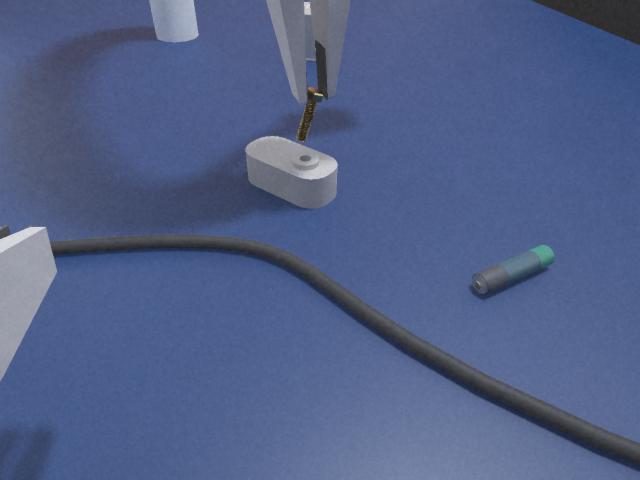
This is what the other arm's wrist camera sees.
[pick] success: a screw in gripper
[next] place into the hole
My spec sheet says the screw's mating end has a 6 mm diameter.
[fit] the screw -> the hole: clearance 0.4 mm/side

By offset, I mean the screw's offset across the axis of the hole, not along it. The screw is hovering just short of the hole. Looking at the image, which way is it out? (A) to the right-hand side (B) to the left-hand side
B
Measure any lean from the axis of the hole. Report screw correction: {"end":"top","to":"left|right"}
{"end":"top","to":"left"}
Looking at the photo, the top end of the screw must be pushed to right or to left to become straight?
left
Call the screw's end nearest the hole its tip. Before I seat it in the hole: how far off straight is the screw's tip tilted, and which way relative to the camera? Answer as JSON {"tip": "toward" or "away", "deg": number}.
{"tip": "toward", "deg": 5}
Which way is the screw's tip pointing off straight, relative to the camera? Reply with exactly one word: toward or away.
toward
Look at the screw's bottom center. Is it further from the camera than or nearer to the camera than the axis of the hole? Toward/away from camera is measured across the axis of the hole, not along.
further
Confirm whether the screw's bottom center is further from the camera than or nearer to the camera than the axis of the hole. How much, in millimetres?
further, 8 mm
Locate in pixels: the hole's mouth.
[305, 158]
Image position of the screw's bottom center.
[300, 139]
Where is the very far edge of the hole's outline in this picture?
[305, 155]
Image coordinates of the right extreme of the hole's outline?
[311, 158]
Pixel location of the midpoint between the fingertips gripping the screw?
[313, 97]
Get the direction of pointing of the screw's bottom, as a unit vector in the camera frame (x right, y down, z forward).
[-0.31, 0.79, 0.53]
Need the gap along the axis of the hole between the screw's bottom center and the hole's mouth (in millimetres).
7 mm
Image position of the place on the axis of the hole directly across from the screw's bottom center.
[305, 146]
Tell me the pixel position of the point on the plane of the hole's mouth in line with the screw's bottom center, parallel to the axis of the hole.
[300, 151]
